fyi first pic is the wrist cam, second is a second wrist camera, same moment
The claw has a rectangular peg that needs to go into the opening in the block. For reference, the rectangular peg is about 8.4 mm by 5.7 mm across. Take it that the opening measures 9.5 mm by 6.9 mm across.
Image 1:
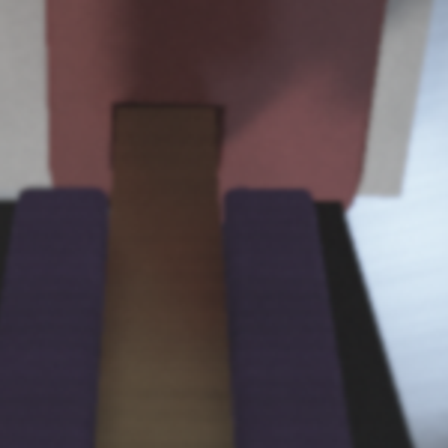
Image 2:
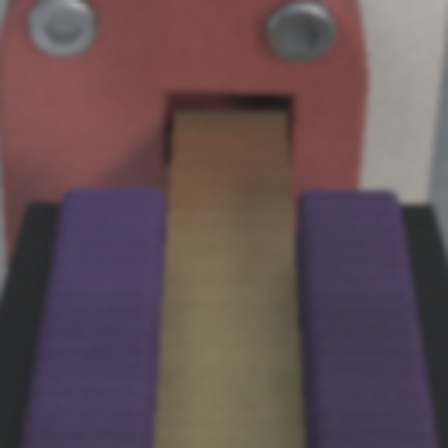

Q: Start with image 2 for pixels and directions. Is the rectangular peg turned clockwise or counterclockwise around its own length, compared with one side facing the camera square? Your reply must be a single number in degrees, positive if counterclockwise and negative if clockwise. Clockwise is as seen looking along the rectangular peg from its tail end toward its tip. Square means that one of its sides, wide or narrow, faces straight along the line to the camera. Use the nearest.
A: 0
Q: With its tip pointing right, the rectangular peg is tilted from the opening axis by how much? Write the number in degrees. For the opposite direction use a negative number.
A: 0
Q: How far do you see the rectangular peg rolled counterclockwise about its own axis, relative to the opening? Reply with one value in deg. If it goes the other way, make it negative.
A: 2
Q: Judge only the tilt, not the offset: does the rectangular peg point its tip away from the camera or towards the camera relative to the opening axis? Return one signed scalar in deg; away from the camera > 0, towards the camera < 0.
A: 0
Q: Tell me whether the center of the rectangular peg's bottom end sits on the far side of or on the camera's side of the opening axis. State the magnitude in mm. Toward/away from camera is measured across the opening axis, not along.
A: far side, 0.7 mm
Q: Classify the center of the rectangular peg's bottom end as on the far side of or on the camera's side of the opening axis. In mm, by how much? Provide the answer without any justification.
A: far side, 0.7 mm
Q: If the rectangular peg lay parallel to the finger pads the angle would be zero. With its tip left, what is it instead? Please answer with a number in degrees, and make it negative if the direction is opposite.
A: 0
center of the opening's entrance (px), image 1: (167, 137)
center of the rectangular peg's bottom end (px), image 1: (165, 132)
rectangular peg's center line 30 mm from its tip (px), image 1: (164, 405)
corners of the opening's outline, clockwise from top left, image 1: (112, 103), (224, 106), (220, 170), (112, 167)
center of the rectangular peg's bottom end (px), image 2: (230, 141)
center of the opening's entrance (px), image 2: (228, 132)
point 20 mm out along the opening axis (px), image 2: (227, 320)
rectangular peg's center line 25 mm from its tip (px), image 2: (229, 392)
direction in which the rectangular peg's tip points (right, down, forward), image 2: [-0.01, -0.50, 0.86]
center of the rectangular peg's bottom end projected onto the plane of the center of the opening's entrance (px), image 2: (230, 139)
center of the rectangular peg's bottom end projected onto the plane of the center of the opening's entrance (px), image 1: (165, 131)
